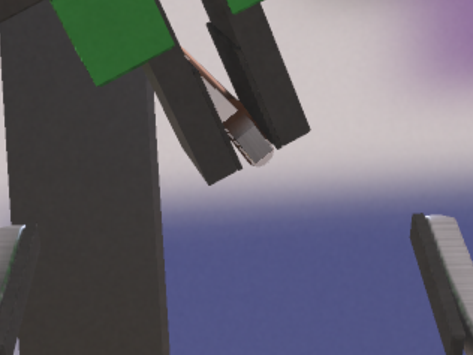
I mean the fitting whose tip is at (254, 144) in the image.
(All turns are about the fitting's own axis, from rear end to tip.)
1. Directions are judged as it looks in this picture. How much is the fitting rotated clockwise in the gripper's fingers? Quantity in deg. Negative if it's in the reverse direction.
-12
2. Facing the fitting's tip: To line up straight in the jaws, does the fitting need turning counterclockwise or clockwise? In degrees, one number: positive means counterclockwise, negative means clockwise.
-12
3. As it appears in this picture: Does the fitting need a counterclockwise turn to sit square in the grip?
No
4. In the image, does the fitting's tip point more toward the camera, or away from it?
Toward
